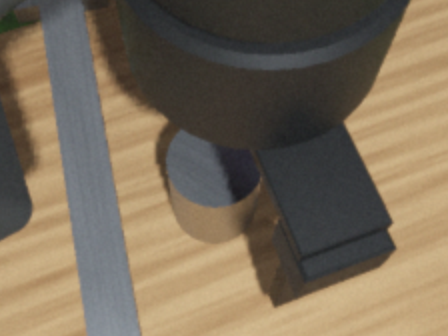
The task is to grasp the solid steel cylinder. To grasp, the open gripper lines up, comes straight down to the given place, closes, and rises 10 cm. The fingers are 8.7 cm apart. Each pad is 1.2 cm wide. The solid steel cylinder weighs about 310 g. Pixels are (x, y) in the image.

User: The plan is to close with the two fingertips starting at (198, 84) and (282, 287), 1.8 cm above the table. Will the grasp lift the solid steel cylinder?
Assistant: Yes.
